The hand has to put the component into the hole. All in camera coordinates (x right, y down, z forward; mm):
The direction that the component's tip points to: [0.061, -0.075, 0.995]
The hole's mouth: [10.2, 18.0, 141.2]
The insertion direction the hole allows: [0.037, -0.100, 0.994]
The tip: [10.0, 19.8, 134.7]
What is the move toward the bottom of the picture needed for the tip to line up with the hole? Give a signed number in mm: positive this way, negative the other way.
-1.2

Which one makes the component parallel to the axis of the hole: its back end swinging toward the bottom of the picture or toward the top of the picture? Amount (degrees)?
down, 1 degree

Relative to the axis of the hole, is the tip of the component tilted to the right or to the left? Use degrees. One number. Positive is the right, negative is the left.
1
